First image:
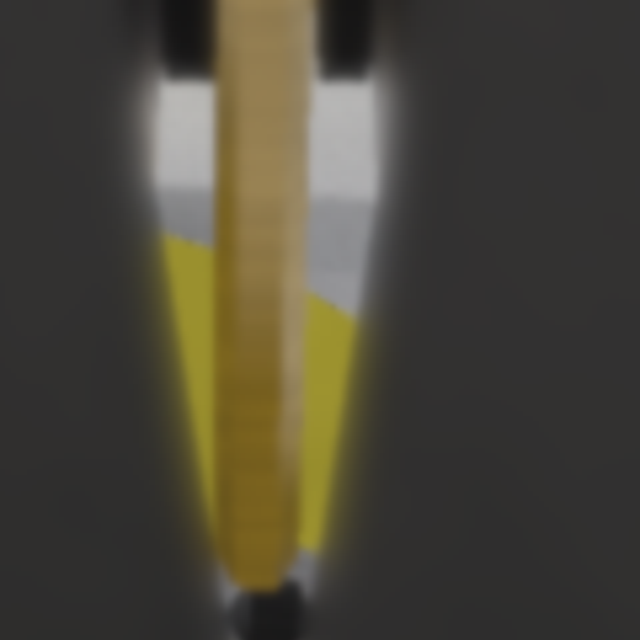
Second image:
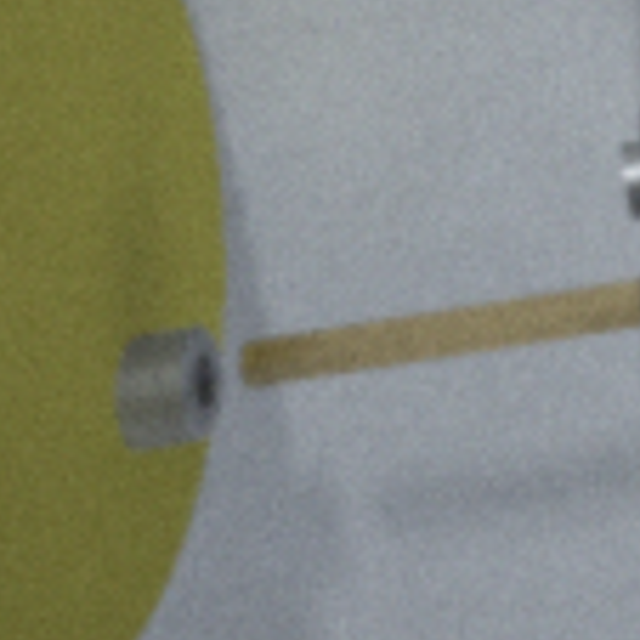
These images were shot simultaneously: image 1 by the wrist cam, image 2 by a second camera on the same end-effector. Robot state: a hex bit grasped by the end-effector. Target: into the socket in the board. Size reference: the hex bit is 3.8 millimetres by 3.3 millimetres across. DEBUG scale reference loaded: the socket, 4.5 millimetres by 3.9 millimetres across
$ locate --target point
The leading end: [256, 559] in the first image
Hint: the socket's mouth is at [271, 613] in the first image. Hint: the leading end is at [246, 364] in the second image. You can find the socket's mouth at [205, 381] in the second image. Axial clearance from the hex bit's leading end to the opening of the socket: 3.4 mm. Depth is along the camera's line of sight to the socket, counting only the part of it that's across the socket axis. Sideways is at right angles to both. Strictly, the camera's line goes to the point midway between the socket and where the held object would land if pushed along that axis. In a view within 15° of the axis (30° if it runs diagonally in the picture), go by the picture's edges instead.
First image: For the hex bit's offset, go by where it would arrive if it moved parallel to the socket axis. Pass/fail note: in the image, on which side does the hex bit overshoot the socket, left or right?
Left
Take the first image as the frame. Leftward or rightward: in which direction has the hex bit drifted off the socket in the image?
Leftward
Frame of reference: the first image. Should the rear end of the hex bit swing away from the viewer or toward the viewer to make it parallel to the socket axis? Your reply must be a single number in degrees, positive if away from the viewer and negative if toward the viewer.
0
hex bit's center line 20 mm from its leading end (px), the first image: [260, 247]
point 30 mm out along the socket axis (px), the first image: [272, 134]
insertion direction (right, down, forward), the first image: [0.00, 0.82, 0.58]
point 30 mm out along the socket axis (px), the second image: [576, 319]
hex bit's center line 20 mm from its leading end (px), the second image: [492, 325]
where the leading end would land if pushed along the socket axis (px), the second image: [204, 371]
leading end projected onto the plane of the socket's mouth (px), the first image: [256, 607]
